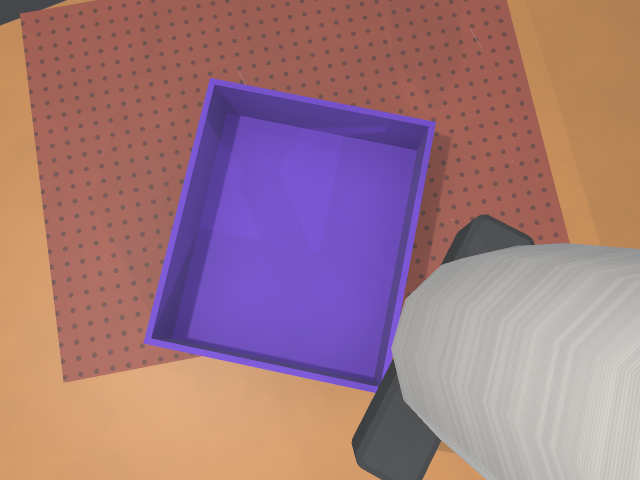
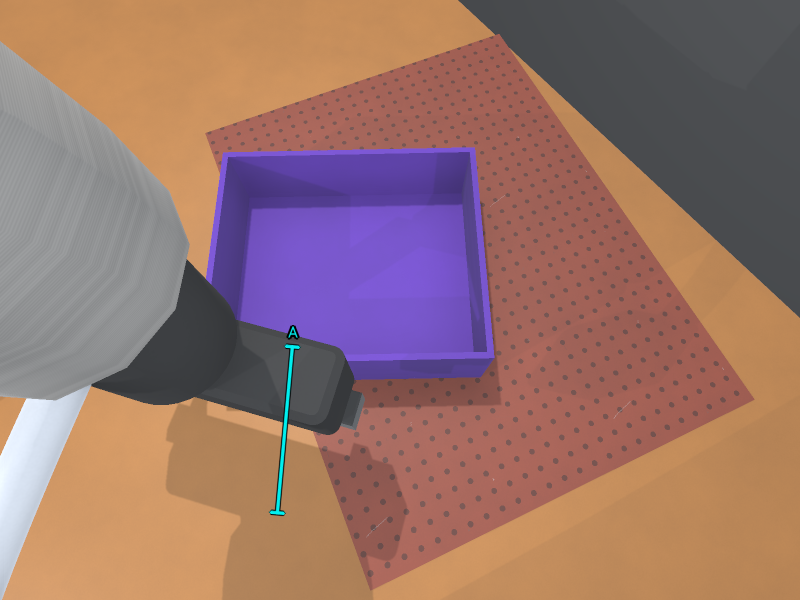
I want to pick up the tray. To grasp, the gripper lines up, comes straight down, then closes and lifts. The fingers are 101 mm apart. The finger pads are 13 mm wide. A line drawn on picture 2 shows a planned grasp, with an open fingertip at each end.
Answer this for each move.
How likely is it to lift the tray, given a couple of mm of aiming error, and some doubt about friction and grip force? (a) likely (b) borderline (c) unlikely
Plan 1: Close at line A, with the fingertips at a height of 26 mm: a
